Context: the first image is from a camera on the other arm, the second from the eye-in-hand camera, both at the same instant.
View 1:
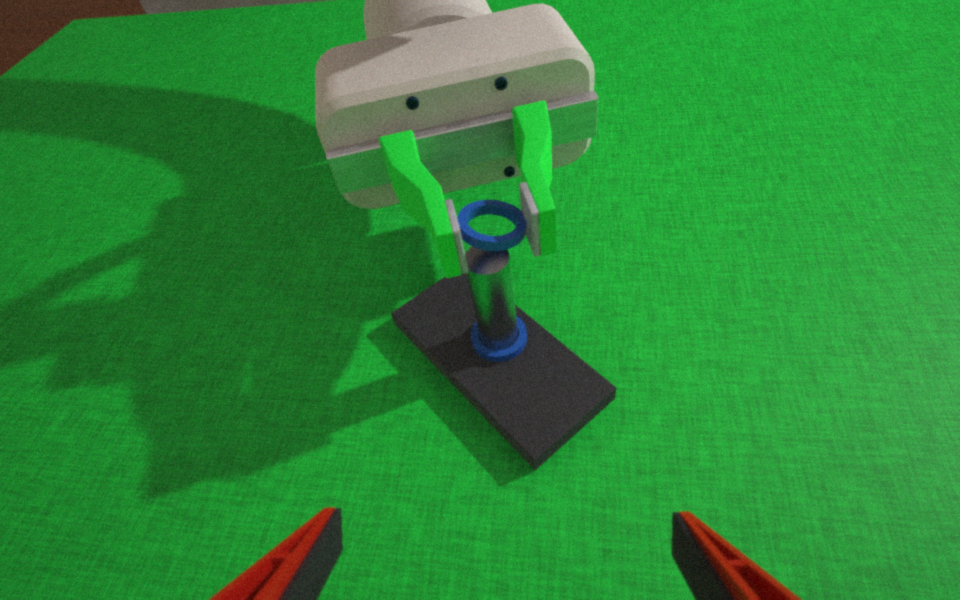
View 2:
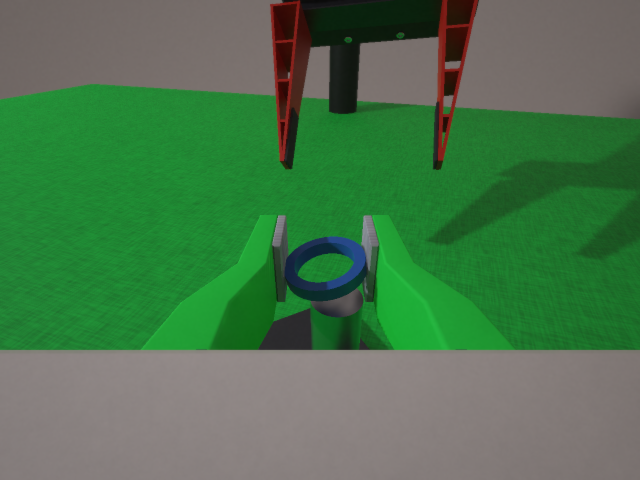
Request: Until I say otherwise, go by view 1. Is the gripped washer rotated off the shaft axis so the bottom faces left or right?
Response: Left
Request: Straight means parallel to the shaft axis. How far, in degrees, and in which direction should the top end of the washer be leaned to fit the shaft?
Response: 10.2° to the left
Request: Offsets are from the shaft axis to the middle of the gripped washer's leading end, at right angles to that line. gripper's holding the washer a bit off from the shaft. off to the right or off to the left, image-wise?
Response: to the right
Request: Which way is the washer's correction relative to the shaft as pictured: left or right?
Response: Left
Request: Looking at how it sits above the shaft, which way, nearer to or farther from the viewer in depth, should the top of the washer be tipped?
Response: Toward the viewer
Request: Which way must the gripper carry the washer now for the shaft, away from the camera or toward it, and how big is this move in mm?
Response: Toward the camera, 2 mm.
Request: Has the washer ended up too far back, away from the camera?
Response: Yes
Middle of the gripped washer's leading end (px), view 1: (491, 229)
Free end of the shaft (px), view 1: (486, 257)
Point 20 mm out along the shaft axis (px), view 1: (479, 216)
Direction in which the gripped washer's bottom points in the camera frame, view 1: [-0.05, 0.71, 0.70]
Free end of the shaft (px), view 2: (336, 298)
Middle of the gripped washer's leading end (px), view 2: (326, 272)
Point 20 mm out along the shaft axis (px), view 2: (338, 244)
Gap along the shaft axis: 11 mm
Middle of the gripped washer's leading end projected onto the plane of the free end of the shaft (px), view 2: (326, 301)
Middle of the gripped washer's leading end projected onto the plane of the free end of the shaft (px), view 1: (494, 252)
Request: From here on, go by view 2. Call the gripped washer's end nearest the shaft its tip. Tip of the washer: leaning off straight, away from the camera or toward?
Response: Away
